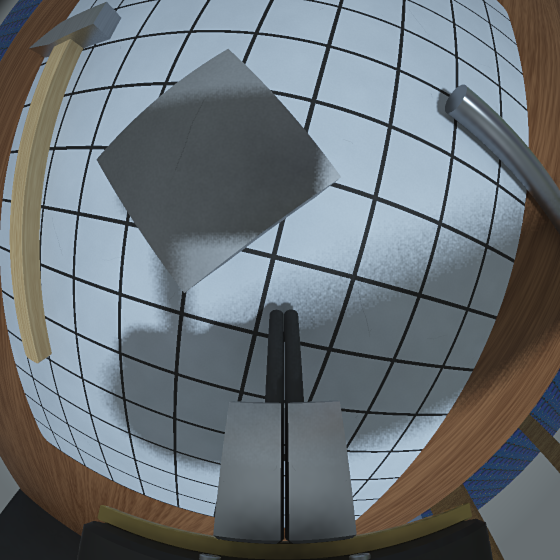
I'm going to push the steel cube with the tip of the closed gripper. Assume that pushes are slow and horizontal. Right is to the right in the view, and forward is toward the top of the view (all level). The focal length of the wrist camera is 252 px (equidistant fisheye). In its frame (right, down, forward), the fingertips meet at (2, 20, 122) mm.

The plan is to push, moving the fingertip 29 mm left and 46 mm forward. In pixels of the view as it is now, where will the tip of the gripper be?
(222, 225)

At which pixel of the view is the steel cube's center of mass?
(222, 175)

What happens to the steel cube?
It slides, and turns clockwise by about 20° (seen from above).

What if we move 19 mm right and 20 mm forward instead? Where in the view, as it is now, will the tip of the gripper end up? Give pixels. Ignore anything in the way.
(323, 281)

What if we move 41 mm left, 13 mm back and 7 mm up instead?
(201, 348)
